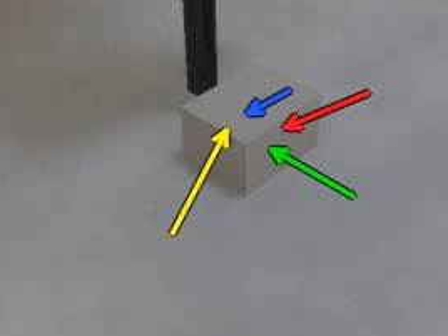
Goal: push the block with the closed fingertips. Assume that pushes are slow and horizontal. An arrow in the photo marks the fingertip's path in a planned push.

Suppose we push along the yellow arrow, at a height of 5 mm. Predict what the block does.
It slides, and turns clockwise by about 30° (seen from above).
